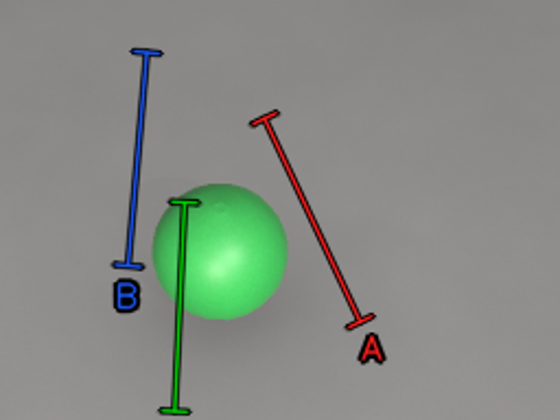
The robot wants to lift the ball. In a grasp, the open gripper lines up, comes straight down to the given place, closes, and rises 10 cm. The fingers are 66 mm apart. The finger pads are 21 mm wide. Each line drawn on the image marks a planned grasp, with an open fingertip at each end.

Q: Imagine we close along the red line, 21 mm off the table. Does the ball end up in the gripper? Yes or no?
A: No
